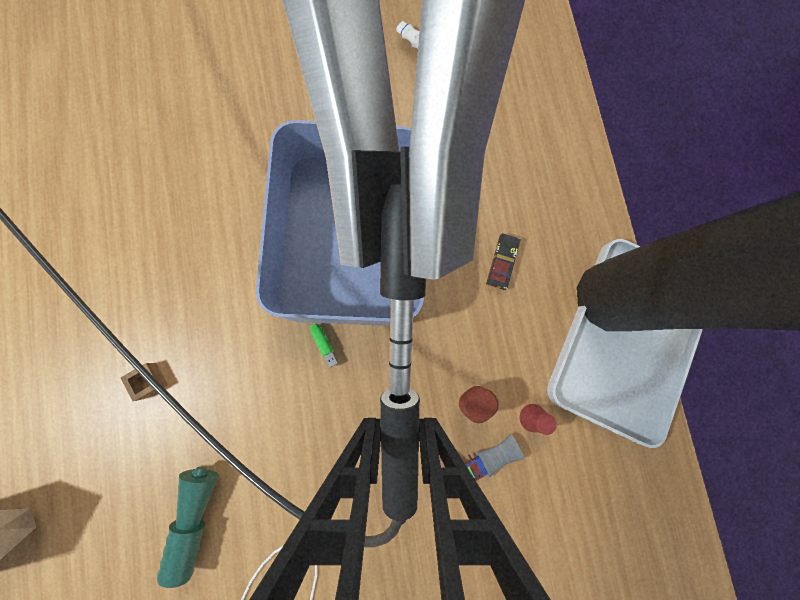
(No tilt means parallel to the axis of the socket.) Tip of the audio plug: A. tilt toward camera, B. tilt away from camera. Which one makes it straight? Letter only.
B
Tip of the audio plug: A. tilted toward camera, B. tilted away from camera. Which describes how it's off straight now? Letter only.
A
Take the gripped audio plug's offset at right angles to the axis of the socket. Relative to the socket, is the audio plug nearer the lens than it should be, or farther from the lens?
Nearer
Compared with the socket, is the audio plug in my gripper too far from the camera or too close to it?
It's too close to the camera.
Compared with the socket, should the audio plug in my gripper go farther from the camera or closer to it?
It should go farther from the camera.
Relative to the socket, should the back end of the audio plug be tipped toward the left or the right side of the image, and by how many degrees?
Toward the left side, 2 degrees
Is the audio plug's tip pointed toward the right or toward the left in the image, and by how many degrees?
Toward the left, 2°
